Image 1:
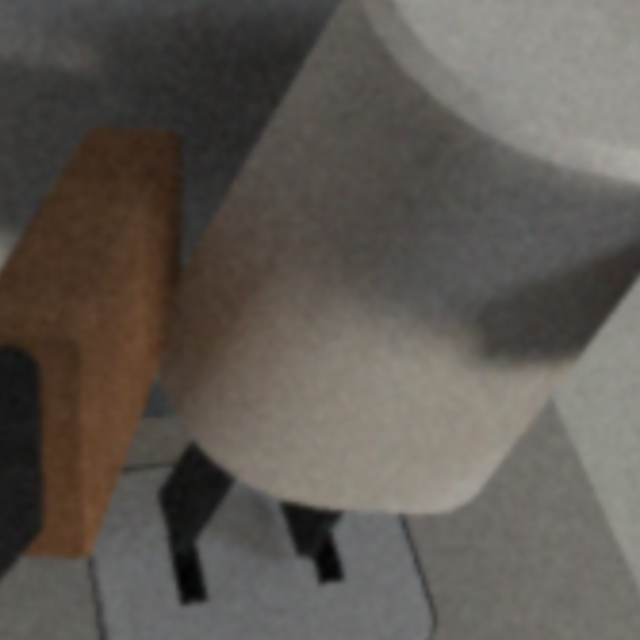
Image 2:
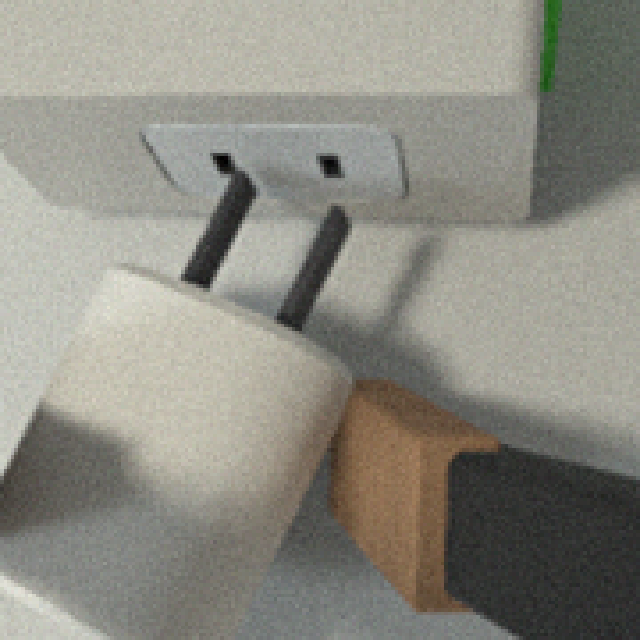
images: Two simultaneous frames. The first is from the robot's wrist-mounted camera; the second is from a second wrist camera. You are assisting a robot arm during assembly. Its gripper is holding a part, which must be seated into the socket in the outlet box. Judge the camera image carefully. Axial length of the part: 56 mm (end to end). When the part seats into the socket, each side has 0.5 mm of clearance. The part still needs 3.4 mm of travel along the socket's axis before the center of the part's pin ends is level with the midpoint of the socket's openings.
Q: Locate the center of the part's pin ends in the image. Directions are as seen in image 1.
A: x=233, y=529
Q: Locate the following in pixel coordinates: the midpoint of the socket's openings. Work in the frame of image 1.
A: x=256, y=558
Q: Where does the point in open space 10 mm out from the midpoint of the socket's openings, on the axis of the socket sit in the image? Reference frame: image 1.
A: x=269, y=488
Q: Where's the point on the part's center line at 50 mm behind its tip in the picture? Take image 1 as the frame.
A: x=514, y=110
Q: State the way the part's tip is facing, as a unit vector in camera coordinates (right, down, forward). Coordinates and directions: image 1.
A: [-0.49, 0.78, 0.40]
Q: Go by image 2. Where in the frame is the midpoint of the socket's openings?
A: x=277, y=165
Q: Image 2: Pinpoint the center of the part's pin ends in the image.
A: x=295, y=195
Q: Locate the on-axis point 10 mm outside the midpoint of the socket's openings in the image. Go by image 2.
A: x=268, y=244
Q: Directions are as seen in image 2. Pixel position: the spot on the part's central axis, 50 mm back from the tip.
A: x=105, y=574
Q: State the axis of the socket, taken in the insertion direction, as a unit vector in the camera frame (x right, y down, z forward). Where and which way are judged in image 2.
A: [0.14, -0.96, 0.23]
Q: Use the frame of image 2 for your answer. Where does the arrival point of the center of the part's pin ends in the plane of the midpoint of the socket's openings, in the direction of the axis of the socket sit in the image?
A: x=297, y=169
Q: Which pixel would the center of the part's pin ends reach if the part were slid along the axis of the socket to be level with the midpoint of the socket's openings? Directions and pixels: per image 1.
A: x=229, y=552
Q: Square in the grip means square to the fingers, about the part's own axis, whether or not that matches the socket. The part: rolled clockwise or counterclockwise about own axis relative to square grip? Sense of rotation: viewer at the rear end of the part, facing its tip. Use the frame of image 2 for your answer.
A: counterclockwise
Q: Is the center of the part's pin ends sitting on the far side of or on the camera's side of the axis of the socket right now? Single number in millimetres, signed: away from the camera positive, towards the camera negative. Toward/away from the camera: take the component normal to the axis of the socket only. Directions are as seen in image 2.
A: +0.6
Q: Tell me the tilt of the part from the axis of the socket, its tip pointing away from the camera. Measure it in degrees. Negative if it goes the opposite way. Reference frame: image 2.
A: -5
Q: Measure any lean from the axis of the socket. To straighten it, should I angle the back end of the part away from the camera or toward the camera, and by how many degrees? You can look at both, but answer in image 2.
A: Toward the camera, 5 degrees
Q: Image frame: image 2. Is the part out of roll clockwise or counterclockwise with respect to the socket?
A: counterclockwise
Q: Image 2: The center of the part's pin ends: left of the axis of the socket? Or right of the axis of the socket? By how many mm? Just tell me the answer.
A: right, 2.5 mm
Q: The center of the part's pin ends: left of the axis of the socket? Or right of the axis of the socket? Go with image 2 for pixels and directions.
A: right
